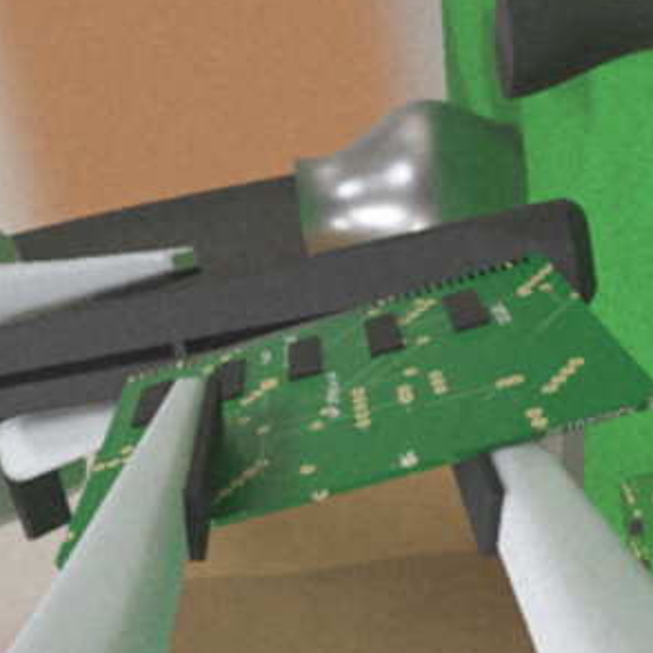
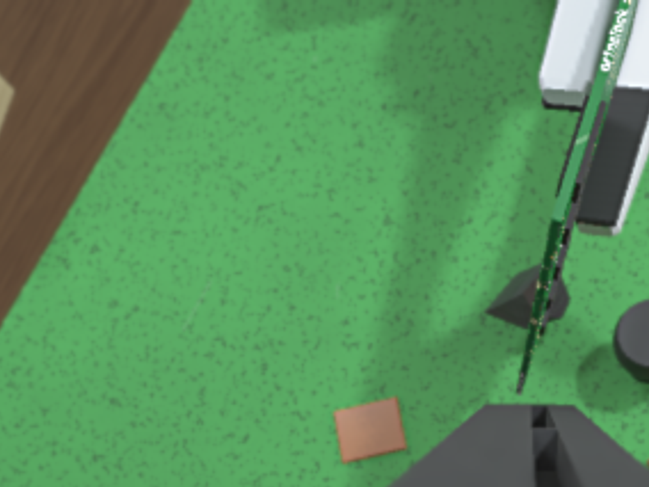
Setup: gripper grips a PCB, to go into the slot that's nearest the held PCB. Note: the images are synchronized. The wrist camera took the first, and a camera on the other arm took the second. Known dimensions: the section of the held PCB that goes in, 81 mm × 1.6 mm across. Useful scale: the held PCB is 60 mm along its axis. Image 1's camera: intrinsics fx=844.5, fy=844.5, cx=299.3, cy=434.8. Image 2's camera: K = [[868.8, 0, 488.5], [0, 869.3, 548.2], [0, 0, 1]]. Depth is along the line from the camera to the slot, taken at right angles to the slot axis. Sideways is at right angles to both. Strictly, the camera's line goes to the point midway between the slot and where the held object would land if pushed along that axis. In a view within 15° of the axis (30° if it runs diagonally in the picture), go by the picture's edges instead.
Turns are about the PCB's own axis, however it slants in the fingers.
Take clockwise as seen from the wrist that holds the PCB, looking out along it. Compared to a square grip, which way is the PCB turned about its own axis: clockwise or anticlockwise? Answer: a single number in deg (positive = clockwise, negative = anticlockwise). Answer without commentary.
-17
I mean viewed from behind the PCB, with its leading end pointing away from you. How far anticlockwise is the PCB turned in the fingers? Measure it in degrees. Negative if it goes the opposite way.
17
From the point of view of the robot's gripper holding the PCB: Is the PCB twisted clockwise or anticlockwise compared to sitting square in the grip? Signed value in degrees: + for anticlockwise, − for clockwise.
17
